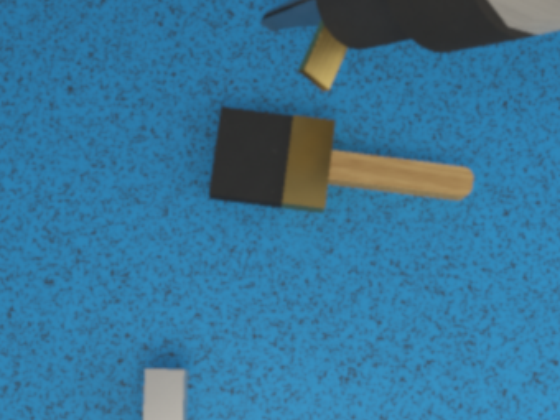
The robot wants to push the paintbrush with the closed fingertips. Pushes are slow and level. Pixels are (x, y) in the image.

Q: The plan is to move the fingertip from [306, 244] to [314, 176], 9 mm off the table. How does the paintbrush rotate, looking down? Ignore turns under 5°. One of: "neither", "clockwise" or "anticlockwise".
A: neither
